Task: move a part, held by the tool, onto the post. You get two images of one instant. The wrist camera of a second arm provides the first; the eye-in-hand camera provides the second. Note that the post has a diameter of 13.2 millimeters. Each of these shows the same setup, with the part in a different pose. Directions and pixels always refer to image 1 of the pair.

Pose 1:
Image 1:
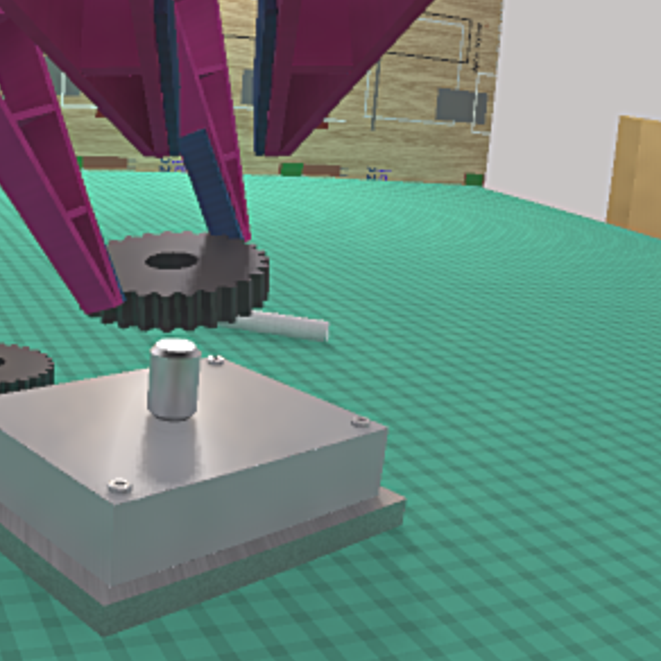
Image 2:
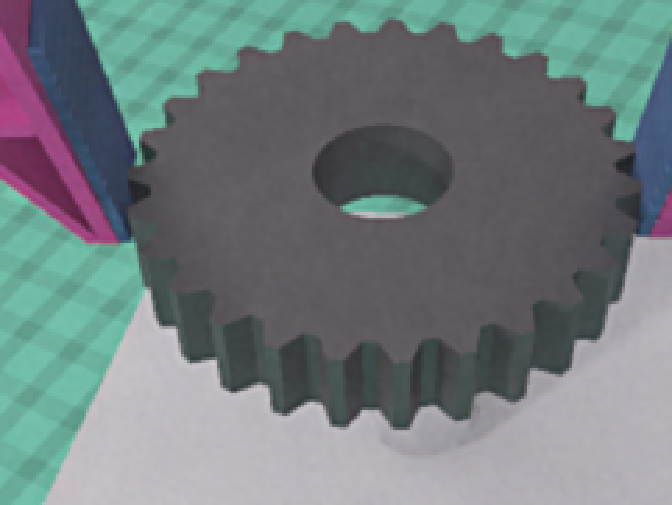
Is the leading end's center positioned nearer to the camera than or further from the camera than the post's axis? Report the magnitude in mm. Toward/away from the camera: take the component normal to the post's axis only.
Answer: 1.1 mm further
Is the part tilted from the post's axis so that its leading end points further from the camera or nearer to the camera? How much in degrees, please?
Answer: 8° further
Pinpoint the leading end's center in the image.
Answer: [173, 294]
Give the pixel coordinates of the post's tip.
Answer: [176, 344]

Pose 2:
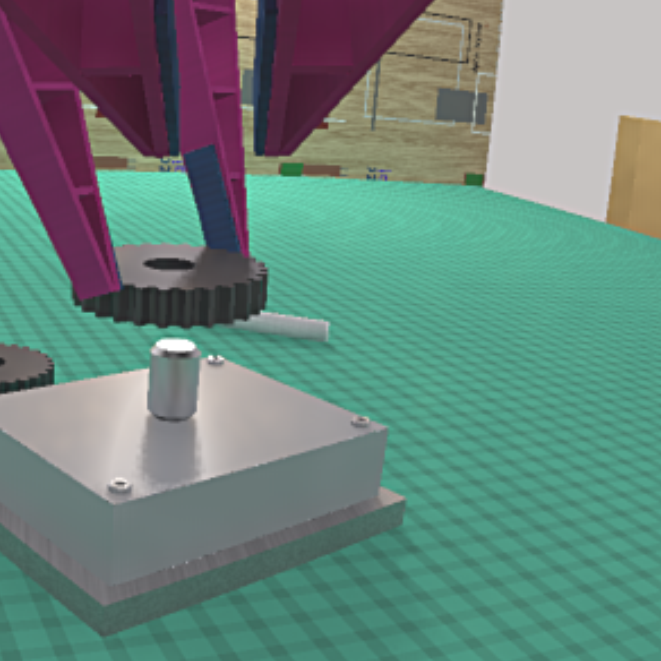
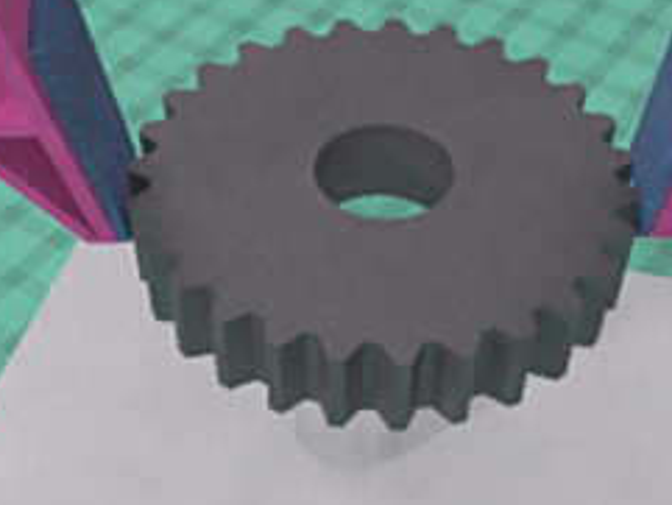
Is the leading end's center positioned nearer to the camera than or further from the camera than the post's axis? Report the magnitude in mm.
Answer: 3.0 mm nearer
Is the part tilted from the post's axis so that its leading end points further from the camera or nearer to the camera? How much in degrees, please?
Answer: 2° further
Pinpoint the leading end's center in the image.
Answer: [168, 299]
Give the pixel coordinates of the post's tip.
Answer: [176, 344]

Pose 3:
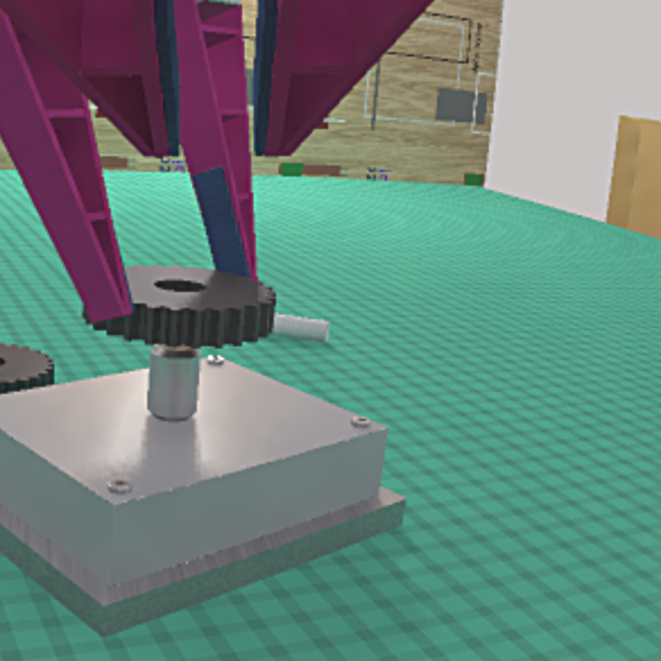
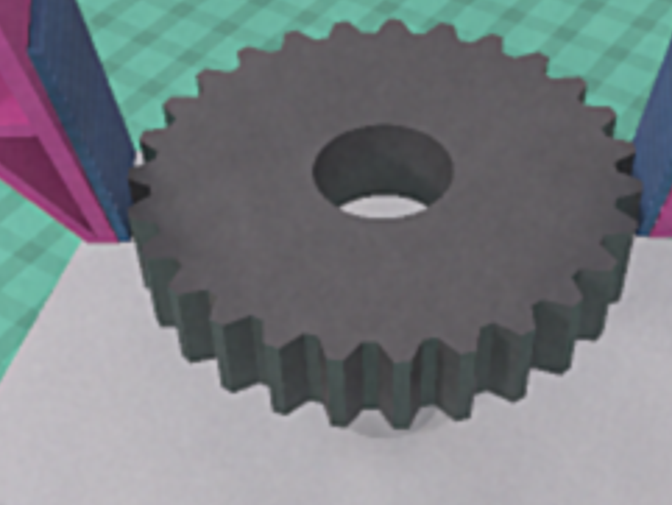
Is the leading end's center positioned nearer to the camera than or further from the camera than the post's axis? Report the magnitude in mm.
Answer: 0.0 mm
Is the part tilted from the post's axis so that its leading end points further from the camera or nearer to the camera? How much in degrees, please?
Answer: 0°
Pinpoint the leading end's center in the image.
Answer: [177, 320]
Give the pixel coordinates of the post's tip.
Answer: [176, 344]
